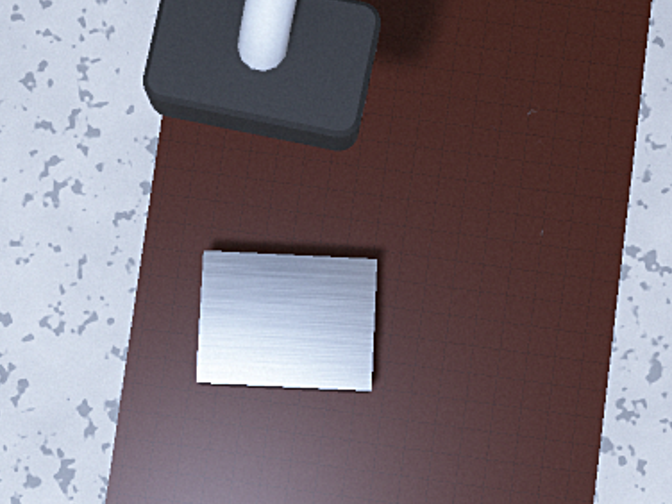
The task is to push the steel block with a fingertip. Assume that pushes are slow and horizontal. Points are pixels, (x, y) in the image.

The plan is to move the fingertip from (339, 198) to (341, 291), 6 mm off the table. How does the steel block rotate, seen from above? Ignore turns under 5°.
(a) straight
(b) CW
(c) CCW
b
